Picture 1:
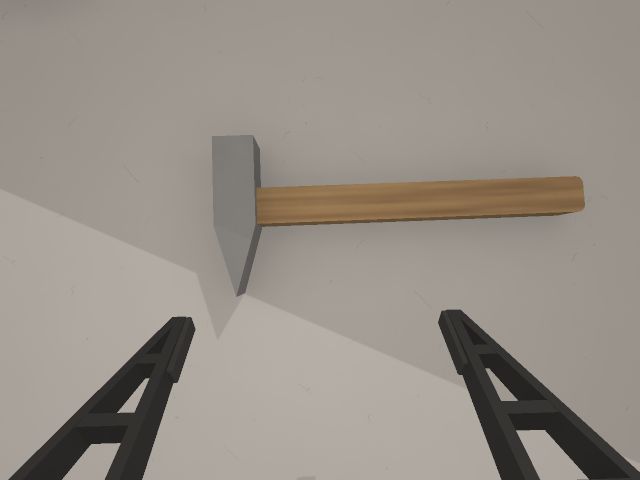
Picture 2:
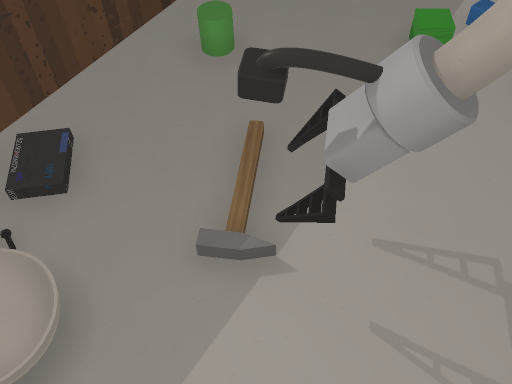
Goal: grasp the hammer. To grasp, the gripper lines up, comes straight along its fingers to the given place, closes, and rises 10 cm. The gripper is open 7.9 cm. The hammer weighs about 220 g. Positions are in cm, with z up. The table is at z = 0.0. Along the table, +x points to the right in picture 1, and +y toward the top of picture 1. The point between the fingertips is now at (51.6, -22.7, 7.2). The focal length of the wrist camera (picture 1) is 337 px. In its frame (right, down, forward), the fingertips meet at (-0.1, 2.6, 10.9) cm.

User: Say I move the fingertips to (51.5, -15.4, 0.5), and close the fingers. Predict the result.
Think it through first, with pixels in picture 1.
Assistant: Open fingertips: (239, 161) and (387, 158)
Their height above the table: 0.5 cm
Way in: a finger hits the hammer at (229, 185).
Answer: A finger hits the hammer on the way in.

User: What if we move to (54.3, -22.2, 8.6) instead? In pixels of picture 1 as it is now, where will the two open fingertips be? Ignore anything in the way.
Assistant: (270, 313) and (550, 305)

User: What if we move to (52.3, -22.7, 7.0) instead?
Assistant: (217, 321) and (457, 314)

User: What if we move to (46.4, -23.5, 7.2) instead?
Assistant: (26, 350) and (276, 343)

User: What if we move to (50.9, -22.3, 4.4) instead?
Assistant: (202, 300) and (397, 295)

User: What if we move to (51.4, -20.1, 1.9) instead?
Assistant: (229, 247) and (393, 244)

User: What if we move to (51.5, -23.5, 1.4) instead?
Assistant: (233, 319) and (394, 314)

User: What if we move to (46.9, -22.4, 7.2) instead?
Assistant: (47, 315) and (294, 308)

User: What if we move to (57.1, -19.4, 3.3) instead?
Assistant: (350, 232) and (526, 228)
